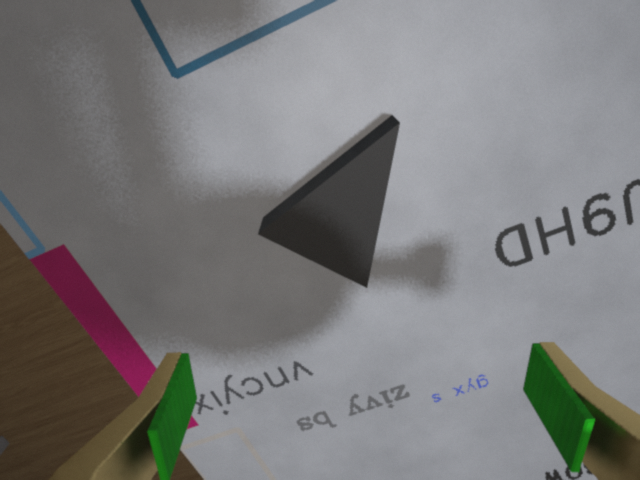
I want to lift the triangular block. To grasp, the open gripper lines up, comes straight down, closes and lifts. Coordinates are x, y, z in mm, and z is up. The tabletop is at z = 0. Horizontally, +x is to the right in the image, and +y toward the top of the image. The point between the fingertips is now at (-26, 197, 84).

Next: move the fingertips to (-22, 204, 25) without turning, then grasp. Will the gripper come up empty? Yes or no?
Yes
